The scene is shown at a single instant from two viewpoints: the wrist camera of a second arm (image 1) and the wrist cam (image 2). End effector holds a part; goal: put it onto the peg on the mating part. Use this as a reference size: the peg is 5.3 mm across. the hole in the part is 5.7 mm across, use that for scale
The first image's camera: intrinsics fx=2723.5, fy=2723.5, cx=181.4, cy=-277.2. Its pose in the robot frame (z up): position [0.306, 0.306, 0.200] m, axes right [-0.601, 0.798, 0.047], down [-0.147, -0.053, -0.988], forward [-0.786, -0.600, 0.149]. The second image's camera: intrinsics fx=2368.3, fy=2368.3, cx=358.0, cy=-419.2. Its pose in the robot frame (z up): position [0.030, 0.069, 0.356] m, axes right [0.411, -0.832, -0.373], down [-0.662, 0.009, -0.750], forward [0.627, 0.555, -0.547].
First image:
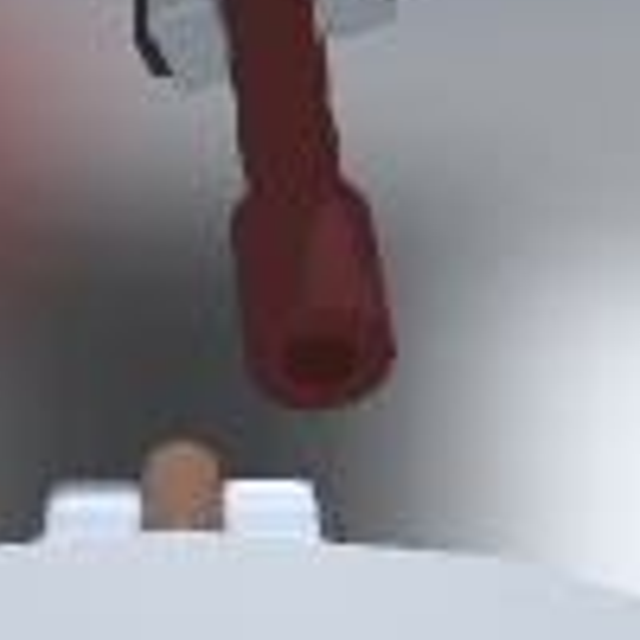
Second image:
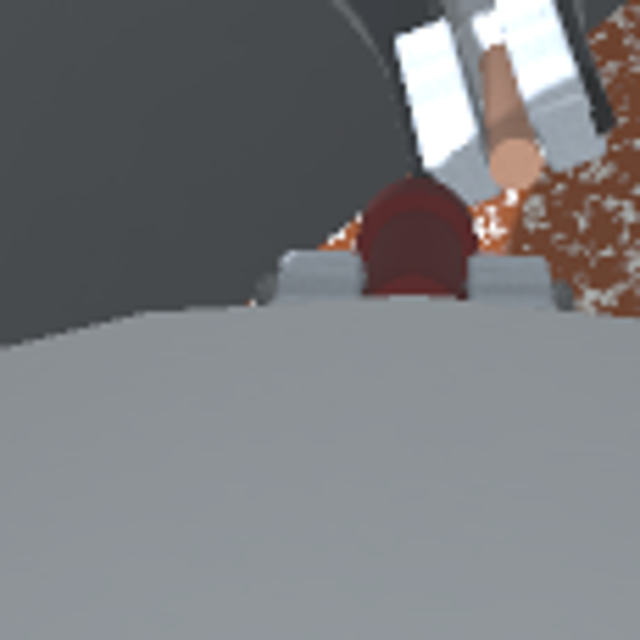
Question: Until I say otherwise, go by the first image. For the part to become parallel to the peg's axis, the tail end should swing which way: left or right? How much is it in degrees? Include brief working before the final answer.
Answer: Leading end at [320, 361]
30 mm back along its center line: [281, 93]
If it were straight, that would be at [304, 145]
The difference has a component of 21.9 px left
At about 11.89 px/mm, that's 21.9 / 11.89 = 1.8 mm
Its tail end leans asin(1.8 / 30) = 3° that way, so its leading end points right
=> right, 3°
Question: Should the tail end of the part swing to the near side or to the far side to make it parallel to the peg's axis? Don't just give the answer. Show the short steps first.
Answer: Leading end at [320, 361]
30 mm back along its center line: [281, 93]
If it were straight, that would be at [304, 145]
The difference has a component of 56.8 px to the near side
At about 10.23 px/mm, that's 56.8 / 10.23 = 5.6 mm
Its tail end leans asin(5.6 / 30) = 11° that way, so its leading end points to the far side
=> far side
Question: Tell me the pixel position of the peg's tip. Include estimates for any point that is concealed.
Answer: [181, 473]
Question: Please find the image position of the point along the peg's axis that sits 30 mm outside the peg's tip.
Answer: [181, 231]
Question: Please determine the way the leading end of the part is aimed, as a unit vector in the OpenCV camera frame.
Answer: [0.07, 0.55, -0.83]
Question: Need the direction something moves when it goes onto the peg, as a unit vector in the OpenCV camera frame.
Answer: [0.00, 0.39, -0.92]
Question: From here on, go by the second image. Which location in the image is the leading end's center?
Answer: [417, 237]
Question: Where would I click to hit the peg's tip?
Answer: [515, 164]
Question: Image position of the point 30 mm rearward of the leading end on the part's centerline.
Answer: [415, 280]
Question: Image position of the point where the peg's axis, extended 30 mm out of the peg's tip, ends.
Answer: [528, 262]
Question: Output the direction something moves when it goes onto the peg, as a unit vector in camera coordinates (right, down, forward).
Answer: [0.03, -0.04, 1.00]
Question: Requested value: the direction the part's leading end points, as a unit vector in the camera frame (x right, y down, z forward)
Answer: [0.03, 0.16, 0.99]
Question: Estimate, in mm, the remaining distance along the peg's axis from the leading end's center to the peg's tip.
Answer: 12.4 mm
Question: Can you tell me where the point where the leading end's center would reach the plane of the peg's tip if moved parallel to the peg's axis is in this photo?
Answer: [418, 198]
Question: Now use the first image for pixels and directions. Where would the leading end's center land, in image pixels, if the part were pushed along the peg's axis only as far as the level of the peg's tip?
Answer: [329, 469]
